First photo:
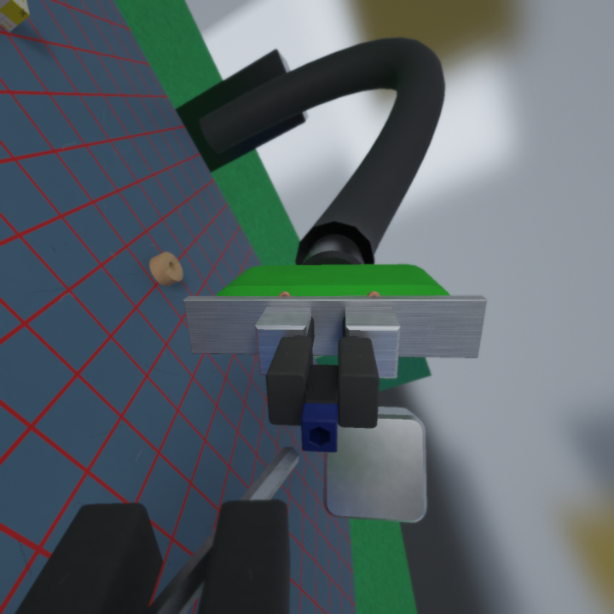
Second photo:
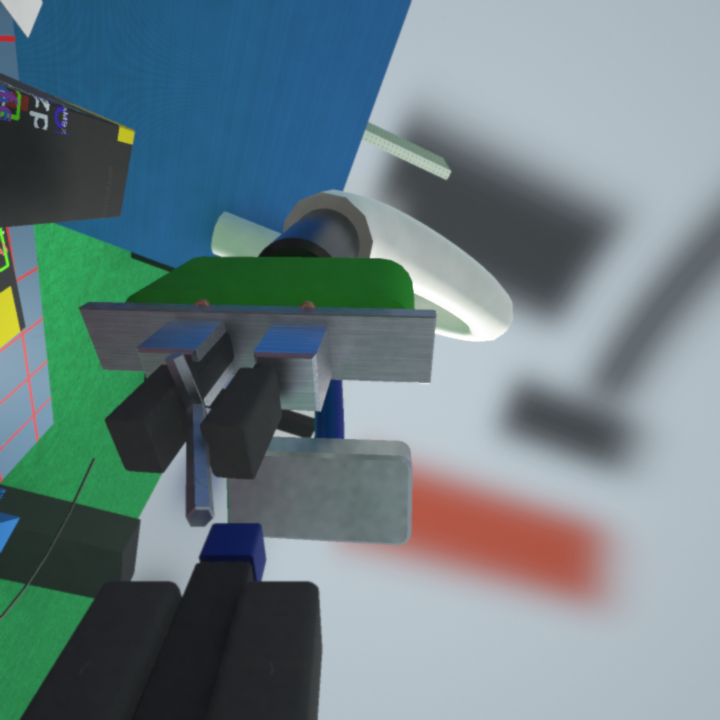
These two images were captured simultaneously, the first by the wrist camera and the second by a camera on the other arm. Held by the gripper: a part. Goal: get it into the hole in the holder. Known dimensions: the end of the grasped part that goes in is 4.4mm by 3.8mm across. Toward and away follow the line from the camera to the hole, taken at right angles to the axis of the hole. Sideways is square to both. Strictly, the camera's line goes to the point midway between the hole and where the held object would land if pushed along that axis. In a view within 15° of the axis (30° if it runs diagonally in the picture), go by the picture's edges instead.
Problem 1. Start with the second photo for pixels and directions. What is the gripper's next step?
Tilt the part's back end 18 degrees to the right and 11 degrees toward the viewer, pivoting on its tip. Twist it 11 degrees anticlockwise, as seen from its back end. Shift the part 0.72 cm to the right and 0.14 cm away from the viewer. Then guide it straight in.
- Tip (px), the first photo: (291, 453)
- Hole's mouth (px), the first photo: (319, 437)
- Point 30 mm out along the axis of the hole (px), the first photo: (306, 583)
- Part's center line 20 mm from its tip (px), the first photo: (235, 524)
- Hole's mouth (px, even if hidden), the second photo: (240, 541)
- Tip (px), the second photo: (200, 518)
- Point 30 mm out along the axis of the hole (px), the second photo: (274, 434)
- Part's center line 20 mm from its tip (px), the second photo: (197, 451)
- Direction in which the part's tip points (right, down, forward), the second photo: [0.36, 0.36, -0.86]
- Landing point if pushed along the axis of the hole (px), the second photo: (198, 522)
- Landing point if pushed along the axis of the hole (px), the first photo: (292, 450)
